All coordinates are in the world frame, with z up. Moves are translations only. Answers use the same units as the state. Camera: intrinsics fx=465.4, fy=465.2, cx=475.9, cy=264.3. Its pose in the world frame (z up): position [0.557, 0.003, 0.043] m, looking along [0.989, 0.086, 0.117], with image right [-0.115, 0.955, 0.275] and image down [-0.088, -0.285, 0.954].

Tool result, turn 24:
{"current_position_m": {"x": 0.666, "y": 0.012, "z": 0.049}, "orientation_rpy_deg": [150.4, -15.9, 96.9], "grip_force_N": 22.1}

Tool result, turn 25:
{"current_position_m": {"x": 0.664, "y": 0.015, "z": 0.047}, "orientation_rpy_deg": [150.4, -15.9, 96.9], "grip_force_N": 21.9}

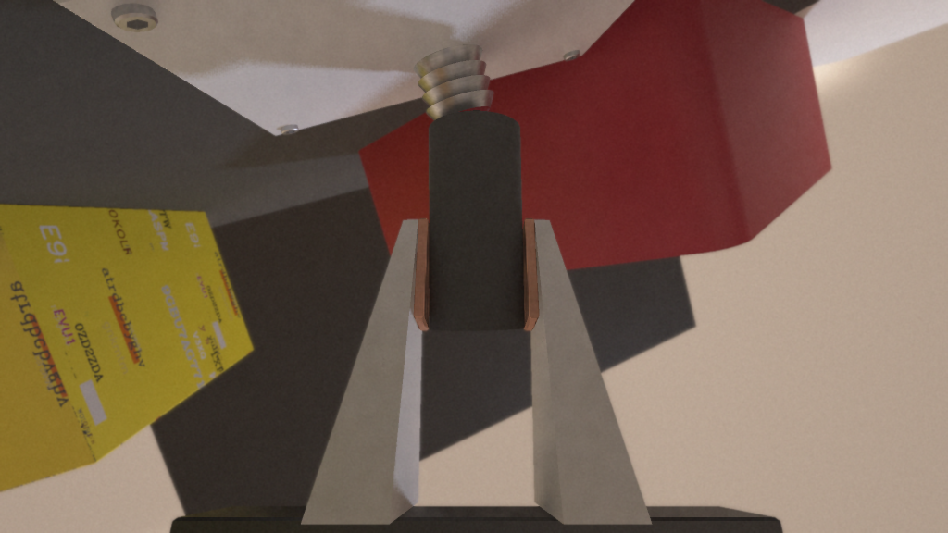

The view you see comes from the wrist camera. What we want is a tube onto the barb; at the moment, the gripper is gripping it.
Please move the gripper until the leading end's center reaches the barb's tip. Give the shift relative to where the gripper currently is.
{"x": 0.000, "y": -0.002, "z": -0.003}
